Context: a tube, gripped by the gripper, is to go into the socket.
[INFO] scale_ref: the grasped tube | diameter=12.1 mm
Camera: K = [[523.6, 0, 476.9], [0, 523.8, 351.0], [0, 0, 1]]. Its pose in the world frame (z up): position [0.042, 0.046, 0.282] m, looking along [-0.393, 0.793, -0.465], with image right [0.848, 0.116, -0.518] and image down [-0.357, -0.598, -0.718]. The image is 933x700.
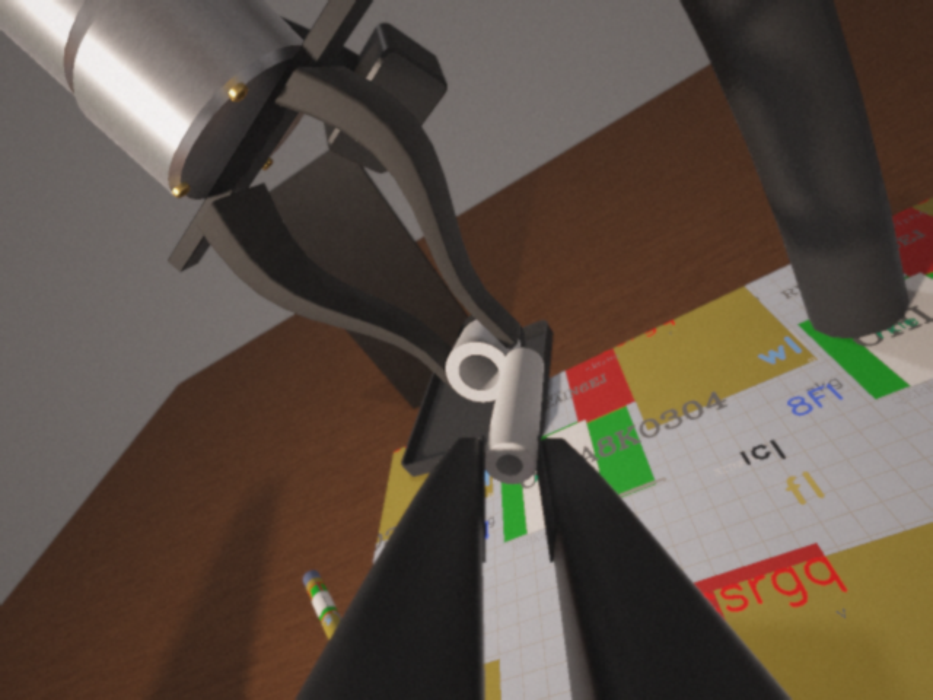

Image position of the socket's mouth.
[478, 372]
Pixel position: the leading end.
[523, 365]
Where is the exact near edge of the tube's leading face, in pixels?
[530, 349]
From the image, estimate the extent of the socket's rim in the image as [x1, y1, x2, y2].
[458, 354, 499, 390]
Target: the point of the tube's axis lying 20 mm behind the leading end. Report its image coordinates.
[518, 402]
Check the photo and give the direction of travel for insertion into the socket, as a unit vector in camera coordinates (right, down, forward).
[0.21, -0.46, 0.86]
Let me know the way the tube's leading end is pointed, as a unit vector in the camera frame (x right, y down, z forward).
[0.15, -0.47, 0.87]
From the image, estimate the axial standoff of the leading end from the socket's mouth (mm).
2.1
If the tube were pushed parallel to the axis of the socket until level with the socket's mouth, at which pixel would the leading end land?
[524, 362]
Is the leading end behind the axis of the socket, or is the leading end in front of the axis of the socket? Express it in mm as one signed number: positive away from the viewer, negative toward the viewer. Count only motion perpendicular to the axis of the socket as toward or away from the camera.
-9.3
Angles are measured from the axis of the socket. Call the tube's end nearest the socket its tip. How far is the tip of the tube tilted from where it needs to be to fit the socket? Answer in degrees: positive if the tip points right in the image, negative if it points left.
-4°
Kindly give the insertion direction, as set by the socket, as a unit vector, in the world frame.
[0.01, 0.98, -0.18]
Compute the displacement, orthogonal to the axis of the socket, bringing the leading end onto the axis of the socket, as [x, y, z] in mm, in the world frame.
[-15.2, 0.6, 2.3]
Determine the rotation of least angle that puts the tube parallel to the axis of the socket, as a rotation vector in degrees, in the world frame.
[-2, -1, -3]
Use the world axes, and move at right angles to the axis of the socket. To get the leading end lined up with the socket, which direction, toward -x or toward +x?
-x
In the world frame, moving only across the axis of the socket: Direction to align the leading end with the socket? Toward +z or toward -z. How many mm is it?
2.3 mm +z
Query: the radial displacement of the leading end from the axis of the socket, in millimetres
15.4
